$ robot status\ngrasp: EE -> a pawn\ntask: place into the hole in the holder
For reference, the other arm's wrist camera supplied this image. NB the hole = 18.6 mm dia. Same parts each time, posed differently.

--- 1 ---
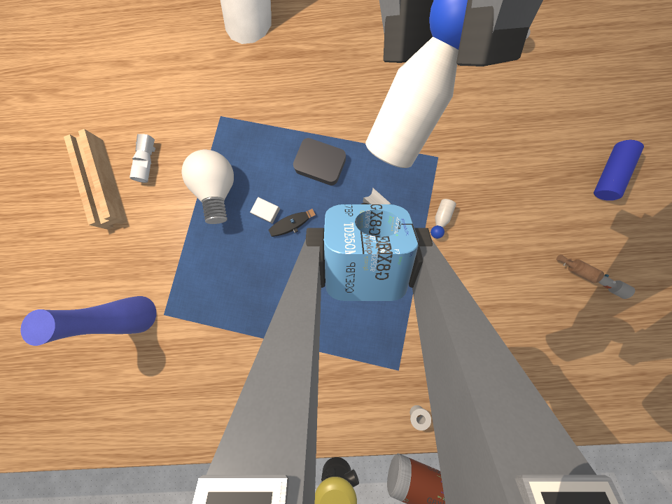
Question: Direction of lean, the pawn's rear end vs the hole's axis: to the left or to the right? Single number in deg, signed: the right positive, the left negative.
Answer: 21
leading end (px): [388, 154]
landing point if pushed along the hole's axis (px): [380, 214]

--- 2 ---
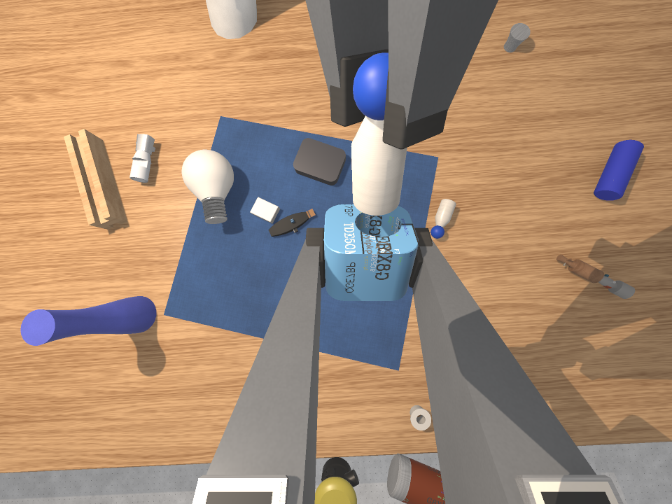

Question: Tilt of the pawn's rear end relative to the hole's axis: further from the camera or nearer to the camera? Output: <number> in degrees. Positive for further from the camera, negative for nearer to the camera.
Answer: -10

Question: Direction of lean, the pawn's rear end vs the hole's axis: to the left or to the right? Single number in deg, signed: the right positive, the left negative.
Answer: -2
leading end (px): [376, 200]
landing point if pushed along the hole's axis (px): [374, 216]

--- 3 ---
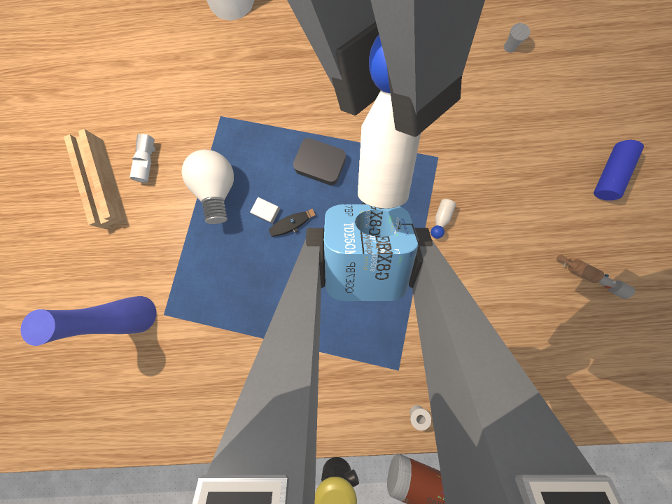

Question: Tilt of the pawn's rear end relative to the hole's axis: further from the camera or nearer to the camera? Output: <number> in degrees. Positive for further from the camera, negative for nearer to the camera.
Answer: 0

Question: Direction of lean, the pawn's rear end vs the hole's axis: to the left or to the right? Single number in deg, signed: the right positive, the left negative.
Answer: 0
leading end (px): [382, 195]
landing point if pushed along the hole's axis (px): [378, 225]

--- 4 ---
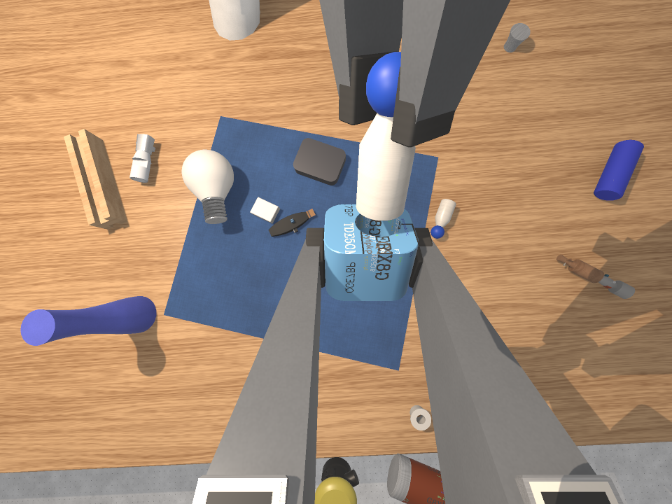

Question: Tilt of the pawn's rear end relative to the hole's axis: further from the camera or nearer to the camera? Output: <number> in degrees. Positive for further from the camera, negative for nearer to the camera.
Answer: 0

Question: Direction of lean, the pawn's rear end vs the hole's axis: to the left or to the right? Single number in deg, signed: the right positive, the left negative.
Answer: 0
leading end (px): [379, 207]
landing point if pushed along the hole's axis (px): [378, 222]

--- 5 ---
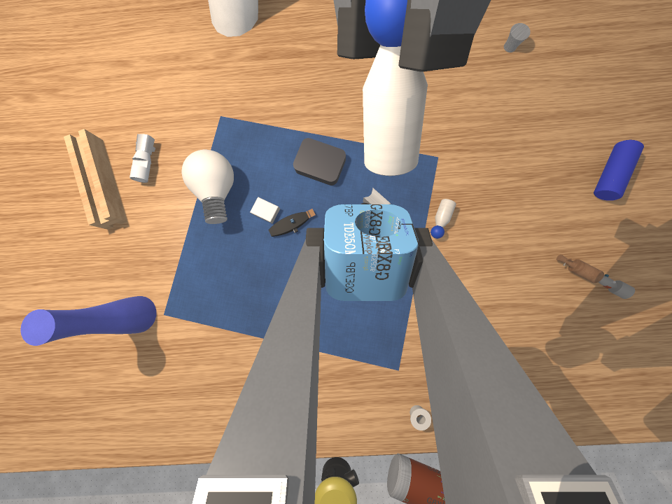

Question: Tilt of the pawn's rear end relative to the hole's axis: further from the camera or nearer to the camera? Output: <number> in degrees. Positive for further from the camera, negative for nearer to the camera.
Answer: -5

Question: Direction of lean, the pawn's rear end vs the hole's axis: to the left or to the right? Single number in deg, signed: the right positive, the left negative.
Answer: -4
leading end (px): [390, 162]
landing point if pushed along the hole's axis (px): [383, 220]

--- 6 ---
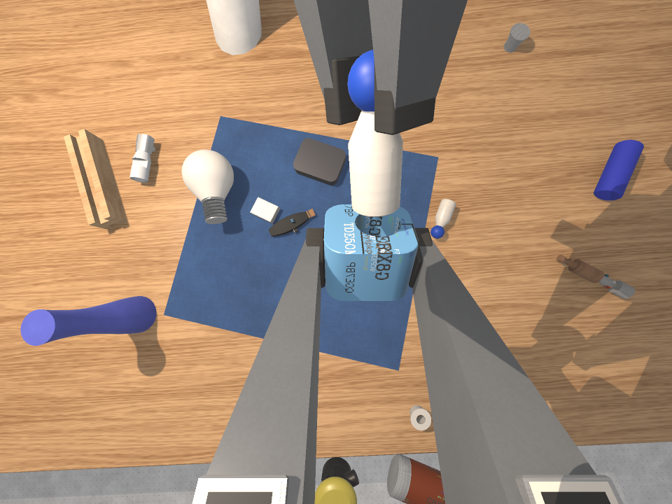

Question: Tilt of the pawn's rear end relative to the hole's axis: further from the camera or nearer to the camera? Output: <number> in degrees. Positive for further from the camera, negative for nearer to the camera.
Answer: 5

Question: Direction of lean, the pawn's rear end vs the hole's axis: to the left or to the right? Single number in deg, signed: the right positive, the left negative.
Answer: -6
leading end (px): [375, 205]
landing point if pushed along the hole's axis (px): [373, 221]

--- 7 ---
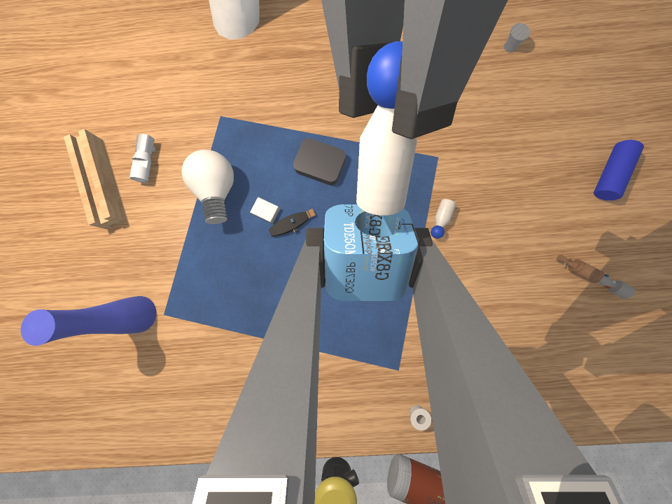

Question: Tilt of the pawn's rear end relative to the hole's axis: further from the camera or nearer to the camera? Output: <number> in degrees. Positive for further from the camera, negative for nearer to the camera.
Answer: 0

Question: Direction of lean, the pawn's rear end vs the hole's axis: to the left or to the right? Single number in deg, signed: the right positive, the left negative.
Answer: 0
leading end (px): [380, 202]
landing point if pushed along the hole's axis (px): [378, 222]

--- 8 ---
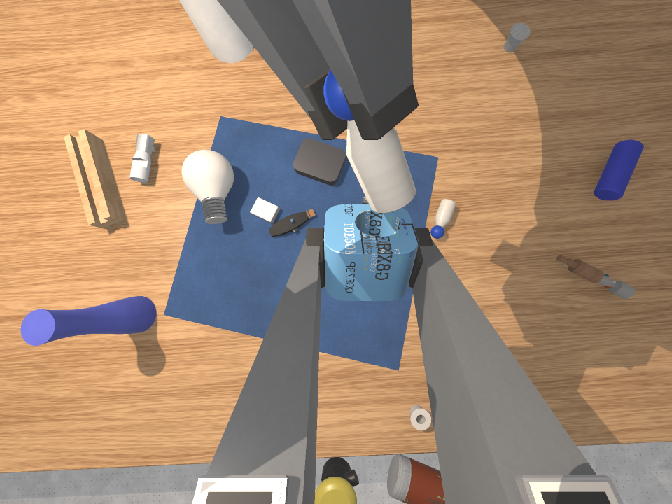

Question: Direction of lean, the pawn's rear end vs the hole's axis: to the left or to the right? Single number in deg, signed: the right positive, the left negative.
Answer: -25
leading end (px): [392, 198]
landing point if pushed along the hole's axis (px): [390, 217]
